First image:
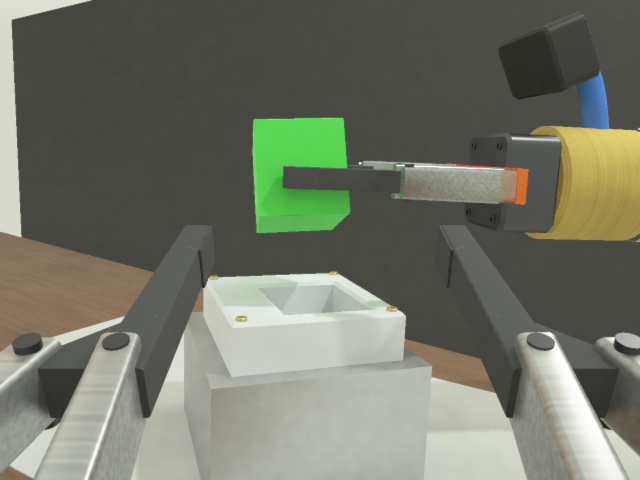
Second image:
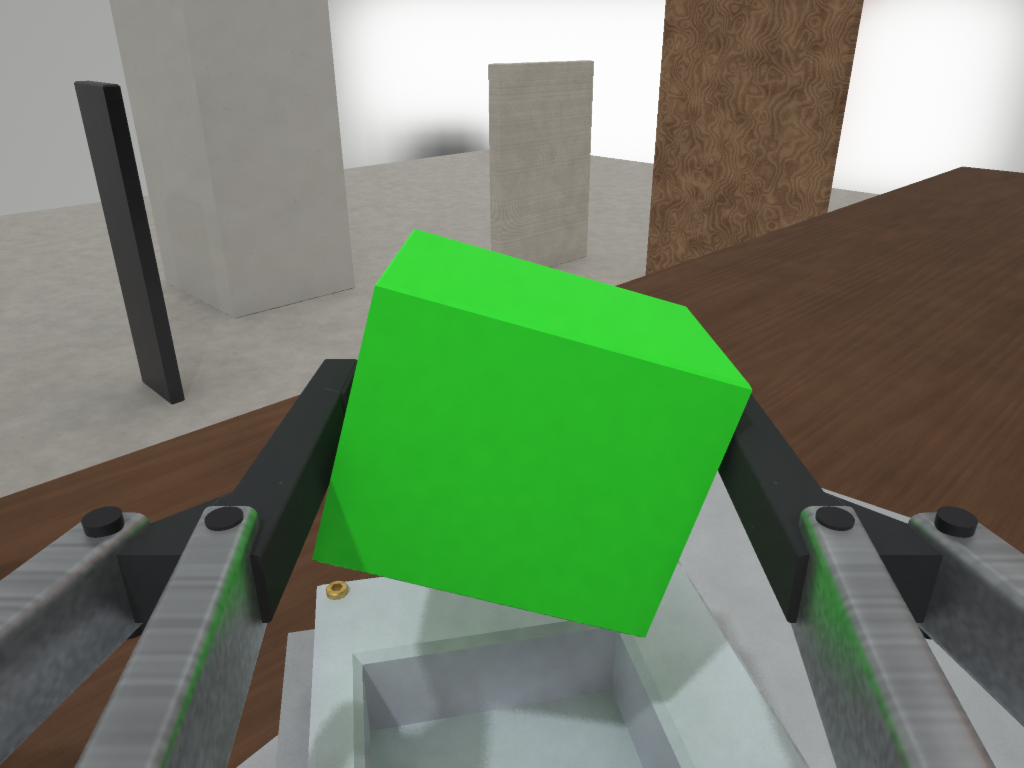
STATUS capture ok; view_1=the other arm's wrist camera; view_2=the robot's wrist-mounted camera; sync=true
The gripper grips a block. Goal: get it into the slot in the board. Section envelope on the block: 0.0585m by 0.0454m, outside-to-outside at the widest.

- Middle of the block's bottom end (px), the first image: (299, 224)
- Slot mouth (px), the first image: (313, 295)
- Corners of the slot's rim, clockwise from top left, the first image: (258, 284), (333, 281), (374, 308), (286, 313)
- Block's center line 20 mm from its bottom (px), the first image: (297, 188)
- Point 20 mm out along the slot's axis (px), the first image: (314, 261)
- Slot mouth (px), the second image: (513, 720)
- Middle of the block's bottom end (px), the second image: (486, 529)
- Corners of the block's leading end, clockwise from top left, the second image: (363, 444), (609, 506), (640, 637), (315, 561)
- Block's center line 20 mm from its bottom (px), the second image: (514, 441)
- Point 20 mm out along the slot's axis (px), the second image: (513, 648)
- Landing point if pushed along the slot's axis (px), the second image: (489, 684)
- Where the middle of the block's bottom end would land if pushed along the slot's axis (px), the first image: (296, 298)

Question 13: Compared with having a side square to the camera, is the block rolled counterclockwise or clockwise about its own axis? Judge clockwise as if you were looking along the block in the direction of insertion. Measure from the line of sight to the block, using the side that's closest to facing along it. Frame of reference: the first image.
Counterclockwise

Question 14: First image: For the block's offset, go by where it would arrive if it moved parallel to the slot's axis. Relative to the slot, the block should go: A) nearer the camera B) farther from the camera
B

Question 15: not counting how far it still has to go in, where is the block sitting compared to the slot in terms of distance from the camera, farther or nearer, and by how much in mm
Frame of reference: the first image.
nearer, 6.4 mm

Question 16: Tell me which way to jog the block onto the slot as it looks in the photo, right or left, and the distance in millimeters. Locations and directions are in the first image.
Right, 9.0 millimeters

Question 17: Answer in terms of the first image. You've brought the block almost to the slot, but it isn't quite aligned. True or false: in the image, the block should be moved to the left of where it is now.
False

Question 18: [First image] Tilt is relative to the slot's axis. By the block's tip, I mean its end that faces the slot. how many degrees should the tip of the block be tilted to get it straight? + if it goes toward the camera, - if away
-16°

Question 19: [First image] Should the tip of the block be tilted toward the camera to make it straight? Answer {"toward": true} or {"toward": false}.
{"toward": false}

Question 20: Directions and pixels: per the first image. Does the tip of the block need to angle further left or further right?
Further left

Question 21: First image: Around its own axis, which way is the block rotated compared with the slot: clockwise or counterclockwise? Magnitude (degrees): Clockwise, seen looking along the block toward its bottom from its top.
12 degrees clockwise

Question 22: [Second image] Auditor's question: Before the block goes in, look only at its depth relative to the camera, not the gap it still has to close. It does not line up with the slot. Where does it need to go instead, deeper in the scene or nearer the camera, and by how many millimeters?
Nearer the camera, 9.8 mm

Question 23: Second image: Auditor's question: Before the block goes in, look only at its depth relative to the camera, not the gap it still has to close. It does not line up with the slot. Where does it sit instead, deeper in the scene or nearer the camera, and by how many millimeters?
Deeper in the scene, 9.8 mm

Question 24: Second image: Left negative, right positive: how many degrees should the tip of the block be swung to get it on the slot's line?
16°

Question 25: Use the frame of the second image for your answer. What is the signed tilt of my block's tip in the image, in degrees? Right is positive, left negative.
-16°

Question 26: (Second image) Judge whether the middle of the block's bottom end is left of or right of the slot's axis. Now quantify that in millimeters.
5.1 mm left

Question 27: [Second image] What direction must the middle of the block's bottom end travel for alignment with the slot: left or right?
Right
